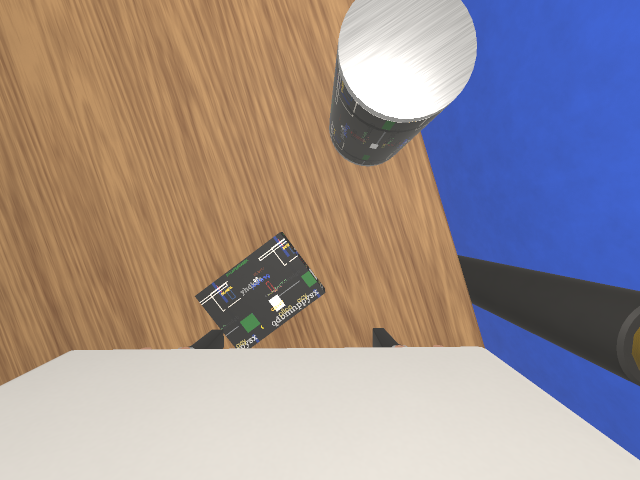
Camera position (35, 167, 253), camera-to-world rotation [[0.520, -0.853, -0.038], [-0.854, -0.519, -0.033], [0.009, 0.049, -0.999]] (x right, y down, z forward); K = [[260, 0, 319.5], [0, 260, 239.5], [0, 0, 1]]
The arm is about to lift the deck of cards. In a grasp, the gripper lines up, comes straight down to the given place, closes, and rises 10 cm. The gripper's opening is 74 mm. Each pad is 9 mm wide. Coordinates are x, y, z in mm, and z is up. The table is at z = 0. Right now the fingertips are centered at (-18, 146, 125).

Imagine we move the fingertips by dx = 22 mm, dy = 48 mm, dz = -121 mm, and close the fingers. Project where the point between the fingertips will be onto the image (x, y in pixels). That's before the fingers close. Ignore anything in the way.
(276, 238)

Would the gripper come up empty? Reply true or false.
true
